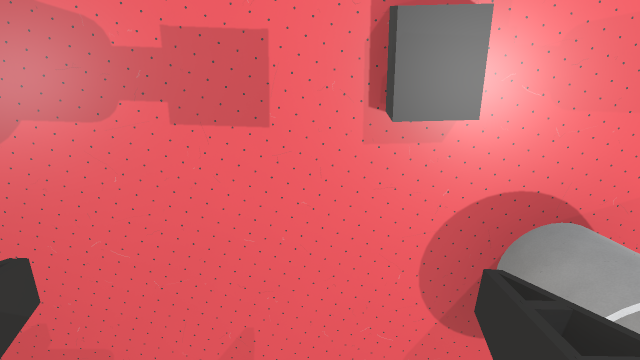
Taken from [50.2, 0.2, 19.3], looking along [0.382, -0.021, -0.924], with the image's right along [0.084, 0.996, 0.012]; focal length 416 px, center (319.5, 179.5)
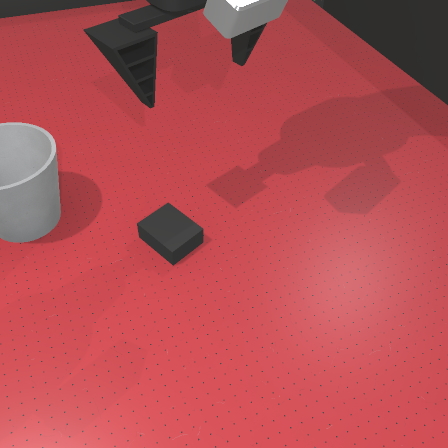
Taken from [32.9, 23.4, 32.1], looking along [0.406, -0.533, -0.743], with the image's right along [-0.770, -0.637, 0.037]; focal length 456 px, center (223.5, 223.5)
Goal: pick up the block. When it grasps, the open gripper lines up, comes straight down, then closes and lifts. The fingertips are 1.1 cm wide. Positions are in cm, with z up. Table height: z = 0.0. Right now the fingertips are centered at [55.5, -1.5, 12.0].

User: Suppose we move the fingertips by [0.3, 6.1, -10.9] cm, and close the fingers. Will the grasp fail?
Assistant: Yes
